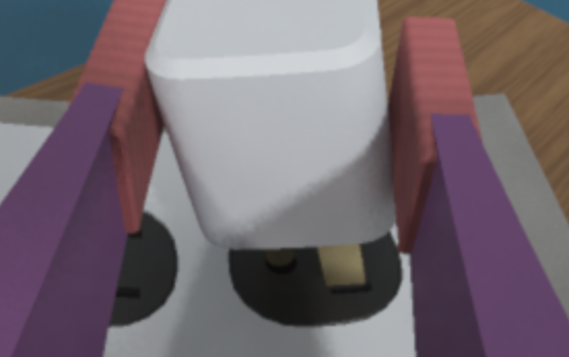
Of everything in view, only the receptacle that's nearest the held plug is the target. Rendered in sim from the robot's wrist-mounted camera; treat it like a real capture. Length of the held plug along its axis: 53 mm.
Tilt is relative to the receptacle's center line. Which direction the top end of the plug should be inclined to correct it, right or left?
It should be inclined to the right.
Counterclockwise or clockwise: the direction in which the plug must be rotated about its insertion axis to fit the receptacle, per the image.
counterclockwise
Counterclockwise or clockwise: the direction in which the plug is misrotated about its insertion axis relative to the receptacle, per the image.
clockwise
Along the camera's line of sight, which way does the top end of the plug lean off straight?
Away from the camera
